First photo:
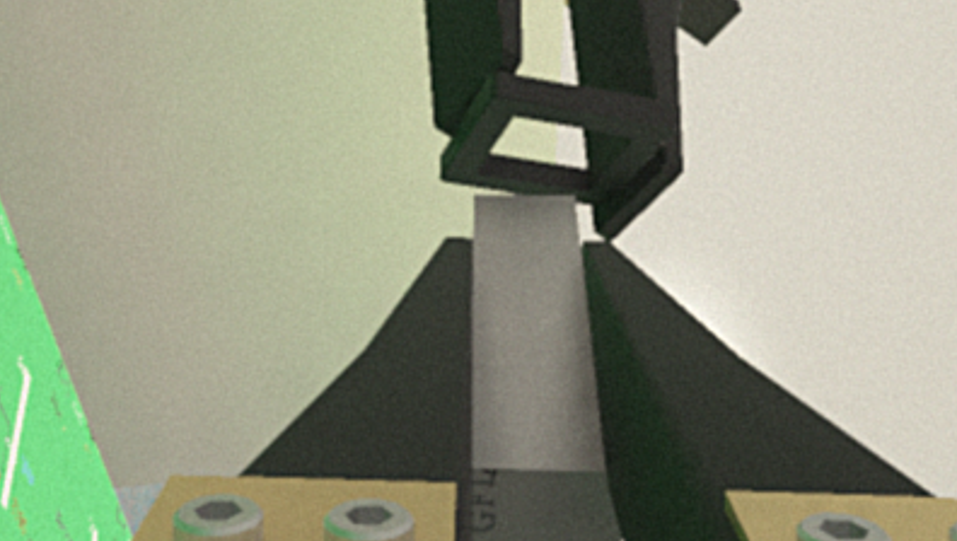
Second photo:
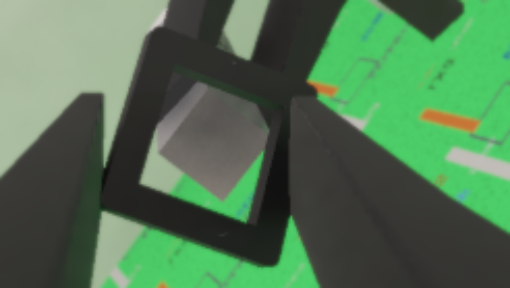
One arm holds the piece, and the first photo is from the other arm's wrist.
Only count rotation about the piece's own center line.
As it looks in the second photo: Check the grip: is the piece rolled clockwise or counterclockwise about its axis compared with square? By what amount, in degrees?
clockwise, 16°
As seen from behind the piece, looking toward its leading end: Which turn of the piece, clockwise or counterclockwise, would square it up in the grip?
counterclockwise
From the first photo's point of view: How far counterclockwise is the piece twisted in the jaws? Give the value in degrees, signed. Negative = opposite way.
16
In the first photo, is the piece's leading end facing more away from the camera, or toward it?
toward
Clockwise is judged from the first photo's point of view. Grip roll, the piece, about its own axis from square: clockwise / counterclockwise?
counterclockwise
